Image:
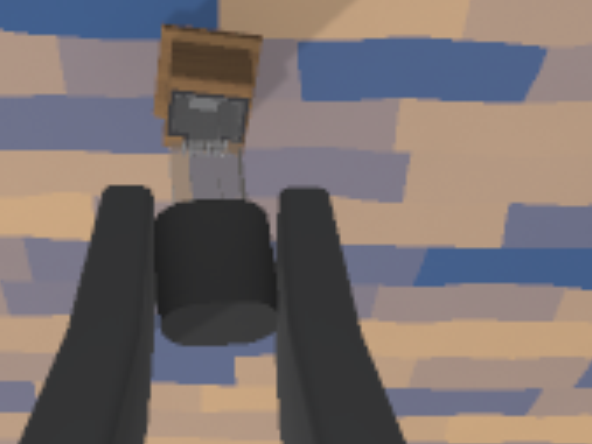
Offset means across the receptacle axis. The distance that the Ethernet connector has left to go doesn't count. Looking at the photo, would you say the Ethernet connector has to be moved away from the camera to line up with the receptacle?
No
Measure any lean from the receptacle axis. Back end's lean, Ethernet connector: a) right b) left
a
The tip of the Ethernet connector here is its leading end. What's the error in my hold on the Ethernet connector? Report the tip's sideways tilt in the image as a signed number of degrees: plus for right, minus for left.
-3°
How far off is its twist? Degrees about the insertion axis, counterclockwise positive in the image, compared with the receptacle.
+7
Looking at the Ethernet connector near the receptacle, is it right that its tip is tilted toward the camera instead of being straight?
Yes
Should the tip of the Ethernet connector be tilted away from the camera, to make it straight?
Yes
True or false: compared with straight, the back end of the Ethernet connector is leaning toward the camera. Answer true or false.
false
